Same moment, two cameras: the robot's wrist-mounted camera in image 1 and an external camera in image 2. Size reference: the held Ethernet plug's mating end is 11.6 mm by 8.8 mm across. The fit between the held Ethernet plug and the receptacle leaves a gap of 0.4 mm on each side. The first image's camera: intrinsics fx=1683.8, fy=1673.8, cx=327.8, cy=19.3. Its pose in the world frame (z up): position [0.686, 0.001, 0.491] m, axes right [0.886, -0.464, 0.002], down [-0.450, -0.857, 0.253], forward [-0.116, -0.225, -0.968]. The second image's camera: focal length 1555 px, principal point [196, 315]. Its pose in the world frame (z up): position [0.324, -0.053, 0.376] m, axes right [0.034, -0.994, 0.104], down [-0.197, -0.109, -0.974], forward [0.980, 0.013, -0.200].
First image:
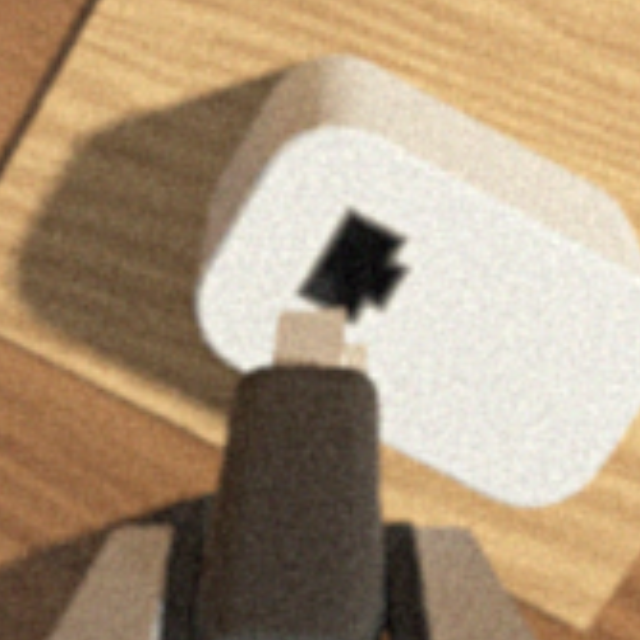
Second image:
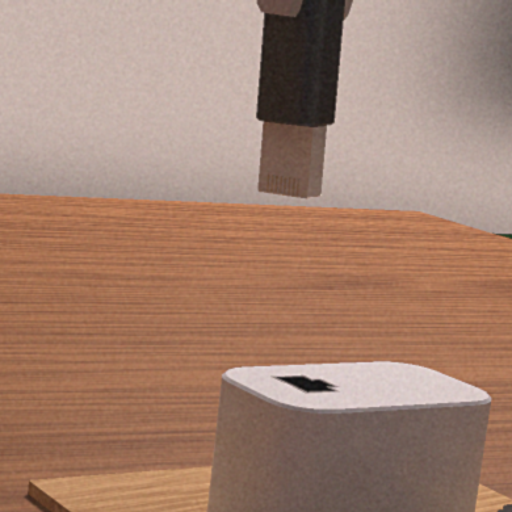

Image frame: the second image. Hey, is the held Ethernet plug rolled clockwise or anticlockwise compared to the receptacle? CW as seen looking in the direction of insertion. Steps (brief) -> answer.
Across its tip, its midline runs from [264, 190] to [314, 197]
Matched to the receptacle, that would run from [274, 190] to [304, 198]
So it's rolled about 29° anticlockwise
Answer: anticlockwise
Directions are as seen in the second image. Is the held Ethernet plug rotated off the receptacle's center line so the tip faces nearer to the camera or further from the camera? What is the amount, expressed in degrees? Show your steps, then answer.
If it were straight, the held Ethernet plug would be seen about 83° from end-on
It's seen about 83° from end-on
Its back end leans 83 - 83 = 0°
Answer: 0°
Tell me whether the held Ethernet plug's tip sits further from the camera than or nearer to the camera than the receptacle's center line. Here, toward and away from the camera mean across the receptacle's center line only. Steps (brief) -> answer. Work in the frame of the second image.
The second image: tip at [289, 194], receptacle at [305, 384]
The first image: tip at [311, 363], receptacle at [351, 266]
Let g be the gap along the axis, d the offset away from the second image's camera, and s the offset to the right in the second image
s ≈ -8.1 mm
In the second image it looks 39.2 mm out along the axis: 0.97 g + 0.24 d = 39.2
In the first image it looks -4.3 mm across the axis (right is positive): 0.92 d + 0.38 s = -4.3
Solving: g = 40.7 mm, d = -1.3 mm
Answer: nearer
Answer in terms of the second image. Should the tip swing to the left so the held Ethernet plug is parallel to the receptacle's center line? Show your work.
Tip at [289, 194]
30 mm back along its center line: [301, 49]
If it were straight, that would be at [306, 50]
The difference has a component of 4.9 px to the left
At about 4.86 px/mm, that's 4.9 / 4.86 = 1.0 mm
Its back end leans asin(1.0 / 30) = 2° that way, so its tip points to the right
Answer: yes
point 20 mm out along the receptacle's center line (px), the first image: [354, 336]
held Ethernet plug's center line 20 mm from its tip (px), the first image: [304, 461]
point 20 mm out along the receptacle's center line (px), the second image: [316, 293]
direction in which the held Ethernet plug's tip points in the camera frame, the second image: [-0.07, 0.98, 0.21]
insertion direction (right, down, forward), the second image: [-0.10, 0.97, 0.20]
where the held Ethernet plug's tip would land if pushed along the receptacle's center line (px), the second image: [267, 381]
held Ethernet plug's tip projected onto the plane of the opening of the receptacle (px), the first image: [314, 215]
